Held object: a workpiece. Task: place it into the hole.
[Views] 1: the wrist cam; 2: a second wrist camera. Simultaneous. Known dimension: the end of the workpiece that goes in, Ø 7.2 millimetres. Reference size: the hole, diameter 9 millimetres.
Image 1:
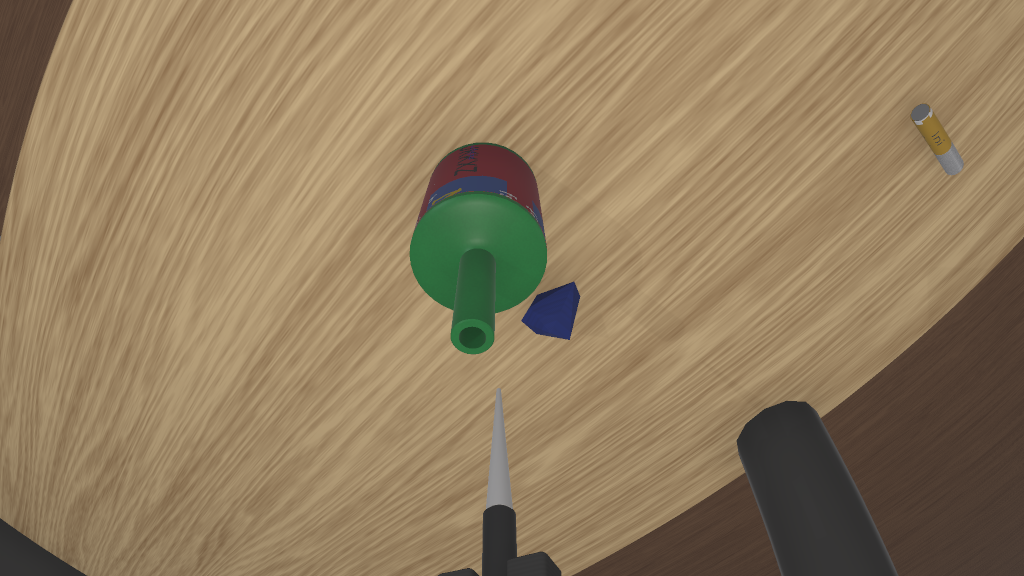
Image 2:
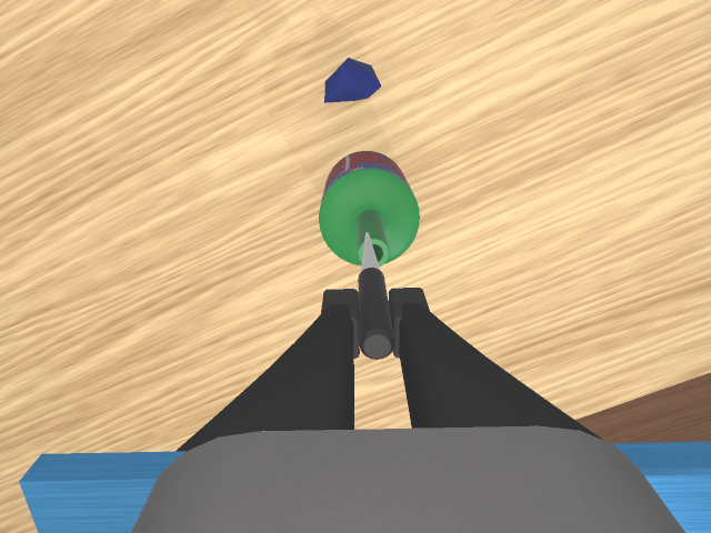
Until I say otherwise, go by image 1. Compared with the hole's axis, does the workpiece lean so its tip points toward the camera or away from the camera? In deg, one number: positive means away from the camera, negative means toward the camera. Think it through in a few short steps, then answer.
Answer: Tip at [498, 389]
50 mm back along its center line: [499, 518]
If it were straight, that would be at [498, 517]
The difference has a component of 0.6 px away from the camera
At about 2.17 px/mm, that's 0.6 / 2.17 = 0.3 mm
Its tail end leans asin(0.3 / 50) = 0° that way
Answer: 0

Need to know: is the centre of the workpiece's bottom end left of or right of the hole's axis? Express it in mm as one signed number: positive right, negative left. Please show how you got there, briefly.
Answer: Tip at [498, 389], hole at [472, 337]
Gap along the axis ≈ 13.0 mm
Pushed straight in, it lands at [498, 364]
Its miss has a component of 27.4 px right
Scale that way ≈ 3.0 px/mm
Offset = 27.4 / 3.0 = 9.1 mm
Answer: 9.1

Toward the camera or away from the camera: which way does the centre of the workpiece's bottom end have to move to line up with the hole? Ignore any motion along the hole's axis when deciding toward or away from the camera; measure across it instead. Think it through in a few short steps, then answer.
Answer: Image 1: tip at [498, 389], hole at [472, 337]
Image 2: tip at [367, 233], hole at [373, 253]
Let g be the gap along the axis, d the offset away from image 1's camera, and s the offset to the right in image 1
s ≈ 9.1 mm
In image 1 it looks 16.1 mm out along the axis: 0.6 g + 0.8 d - 0.03 s = 16.1
In image 2 it looks -8.5 mm out along the axis: 0.35 g - 0.78 d - 0.52 s = -8.5
Solving: g = 13.0 mm, d = 10.7 mm
Answer: toward
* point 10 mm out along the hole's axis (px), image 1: [471, 356]
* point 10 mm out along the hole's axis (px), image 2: [374, 261]
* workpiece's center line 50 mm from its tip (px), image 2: [371, 281]
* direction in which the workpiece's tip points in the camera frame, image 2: [0.00, -0.37, 0.93]
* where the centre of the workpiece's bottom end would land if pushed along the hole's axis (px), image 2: [366, 224]

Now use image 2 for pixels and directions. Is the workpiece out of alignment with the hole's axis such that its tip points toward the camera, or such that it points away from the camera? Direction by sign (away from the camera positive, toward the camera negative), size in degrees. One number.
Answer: 0

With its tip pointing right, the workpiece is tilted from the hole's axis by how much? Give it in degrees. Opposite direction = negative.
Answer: 0

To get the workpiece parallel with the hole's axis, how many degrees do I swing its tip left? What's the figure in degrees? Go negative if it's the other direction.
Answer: 0
